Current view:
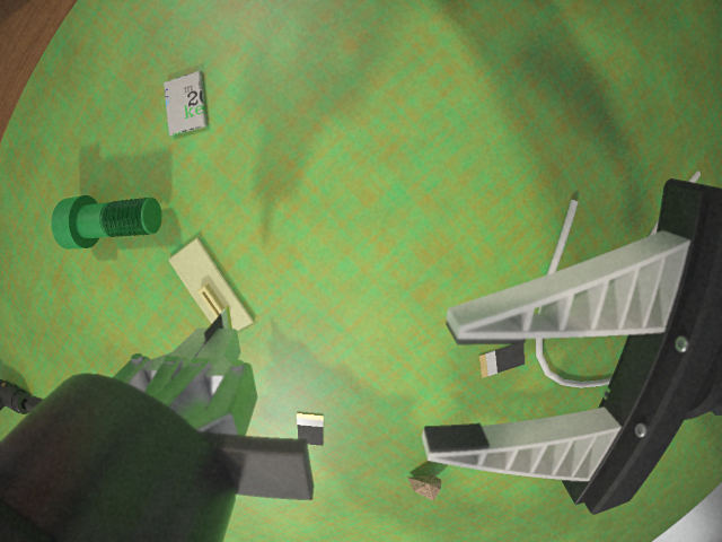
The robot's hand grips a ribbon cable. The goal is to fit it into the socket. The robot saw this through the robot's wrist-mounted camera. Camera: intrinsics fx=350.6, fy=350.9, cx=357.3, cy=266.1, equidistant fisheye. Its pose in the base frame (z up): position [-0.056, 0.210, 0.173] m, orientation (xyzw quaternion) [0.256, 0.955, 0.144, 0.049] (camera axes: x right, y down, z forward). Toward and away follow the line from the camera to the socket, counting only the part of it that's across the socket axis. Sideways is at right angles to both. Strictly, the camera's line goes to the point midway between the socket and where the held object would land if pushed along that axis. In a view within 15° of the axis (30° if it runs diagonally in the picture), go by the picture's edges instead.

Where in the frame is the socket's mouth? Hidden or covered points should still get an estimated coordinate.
(212, 305)

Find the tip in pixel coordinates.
(230, 322)

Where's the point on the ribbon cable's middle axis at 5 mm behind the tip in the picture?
(227, 326)

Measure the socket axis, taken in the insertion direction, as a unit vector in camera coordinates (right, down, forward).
[0.02, -0.30, 0.95]

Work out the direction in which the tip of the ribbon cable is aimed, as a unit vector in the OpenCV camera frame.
[-0.01, -0.28, 0.96]

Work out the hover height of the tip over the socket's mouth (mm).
23.7 mm

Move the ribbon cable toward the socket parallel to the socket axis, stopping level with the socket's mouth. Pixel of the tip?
(245, 302)

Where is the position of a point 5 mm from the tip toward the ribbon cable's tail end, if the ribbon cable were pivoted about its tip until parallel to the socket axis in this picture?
(226, 326)

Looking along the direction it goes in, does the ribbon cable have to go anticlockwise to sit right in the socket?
Yes

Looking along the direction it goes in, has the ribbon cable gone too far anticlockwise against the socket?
No

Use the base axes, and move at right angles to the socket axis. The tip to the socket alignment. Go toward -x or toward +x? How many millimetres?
+x, 18.8 mm

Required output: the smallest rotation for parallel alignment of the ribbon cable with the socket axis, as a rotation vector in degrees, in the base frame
[0, 2, 0]

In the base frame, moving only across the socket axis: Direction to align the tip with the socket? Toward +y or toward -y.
-y

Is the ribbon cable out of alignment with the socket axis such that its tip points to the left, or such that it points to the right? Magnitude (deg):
Left, 0.4°

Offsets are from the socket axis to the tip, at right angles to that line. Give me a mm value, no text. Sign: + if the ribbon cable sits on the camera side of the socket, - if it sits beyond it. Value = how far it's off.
16.1

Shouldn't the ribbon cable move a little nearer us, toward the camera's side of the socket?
No

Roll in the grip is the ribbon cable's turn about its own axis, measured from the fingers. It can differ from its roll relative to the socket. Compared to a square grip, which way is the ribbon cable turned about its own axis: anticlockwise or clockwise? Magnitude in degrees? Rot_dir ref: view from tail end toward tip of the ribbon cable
0.0°

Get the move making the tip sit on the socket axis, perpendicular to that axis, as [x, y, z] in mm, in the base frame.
[18.8, -8.2, 0.0]

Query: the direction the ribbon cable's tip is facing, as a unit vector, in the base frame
[0.04, 0.00, -1.00]
